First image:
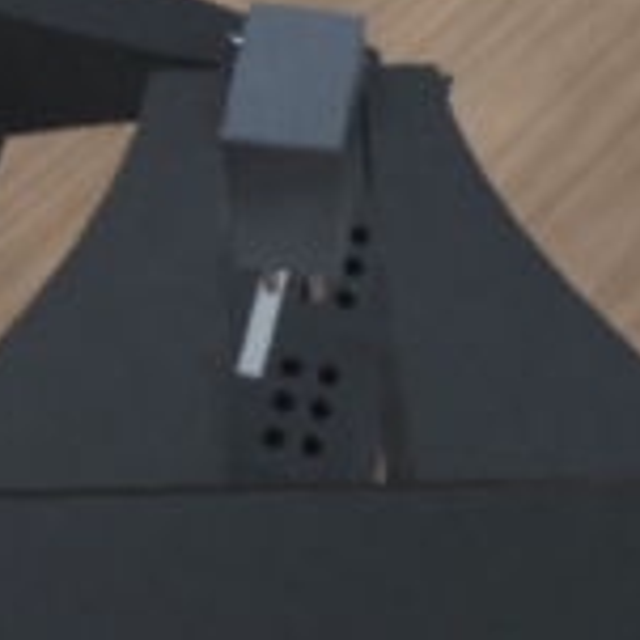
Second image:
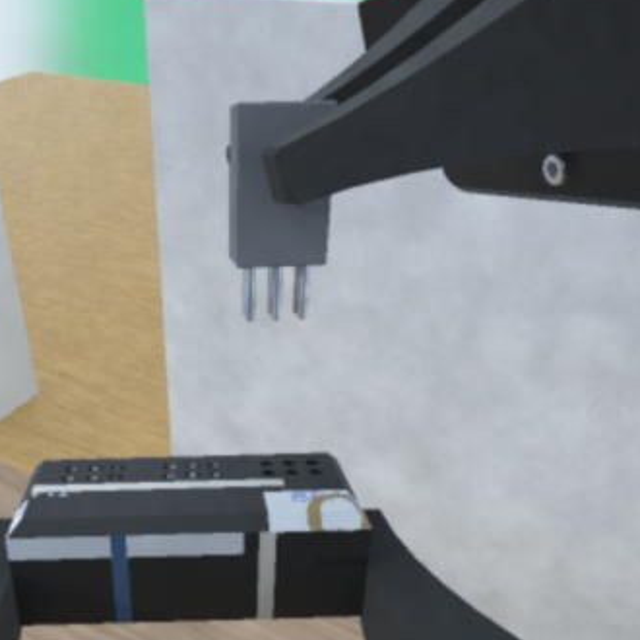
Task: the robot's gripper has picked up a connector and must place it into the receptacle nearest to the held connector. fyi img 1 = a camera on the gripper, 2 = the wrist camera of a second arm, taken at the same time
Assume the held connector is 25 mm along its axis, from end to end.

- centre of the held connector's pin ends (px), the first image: (301, 252)
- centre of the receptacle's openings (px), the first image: (301, 405)
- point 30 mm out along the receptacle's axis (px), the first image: (297, 244)
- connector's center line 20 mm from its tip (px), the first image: (295, 112)
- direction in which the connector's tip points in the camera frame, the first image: [0.04, 0.54, 0.84]
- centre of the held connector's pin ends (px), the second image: (273, 316)
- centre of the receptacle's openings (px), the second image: (291, 467)
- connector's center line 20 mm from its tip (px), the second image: (280, 148)
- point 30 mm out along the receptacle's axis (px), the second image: (302, 255)
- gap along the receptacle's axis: 22.4 mm
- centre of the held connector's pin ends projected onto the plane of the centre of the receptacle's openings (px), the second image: (268, 469)
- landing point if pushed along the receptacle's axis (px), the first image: (303, 369)
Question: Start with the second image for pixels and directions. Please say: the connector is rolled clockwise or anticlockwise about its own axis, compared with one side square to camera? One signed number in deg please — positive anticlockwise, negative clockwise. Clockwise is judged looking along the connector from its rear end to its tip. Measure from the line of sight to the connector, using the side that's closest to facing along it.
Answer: 10
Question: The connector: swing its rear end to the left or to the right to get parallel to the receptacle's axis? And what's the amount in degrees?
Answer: 0°
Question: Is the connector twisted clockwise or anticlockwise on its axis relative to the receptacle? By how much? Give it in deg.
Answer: anticlockwise, 3°
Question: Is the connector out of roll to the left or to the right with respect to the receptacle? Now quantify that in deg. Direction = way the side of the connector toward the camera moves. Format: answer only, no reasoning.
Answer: right, 3°
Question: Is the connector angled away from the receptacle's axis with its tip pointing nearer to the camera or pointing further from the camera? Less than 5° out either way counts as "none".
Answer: none
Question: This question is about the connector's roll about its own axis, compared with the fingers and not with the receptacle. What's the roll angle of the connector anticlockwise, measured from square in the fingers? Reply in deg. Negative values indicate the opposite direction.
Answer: -11
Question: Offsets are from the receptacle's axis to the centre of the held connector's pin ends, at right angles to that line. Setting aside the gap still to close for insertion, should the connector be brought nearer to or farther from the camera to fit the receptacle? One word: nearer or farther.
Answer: farther
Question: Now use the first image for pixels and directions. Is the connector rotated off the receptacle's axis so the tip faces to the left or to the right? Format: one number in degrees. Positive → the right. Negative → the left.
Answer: 1
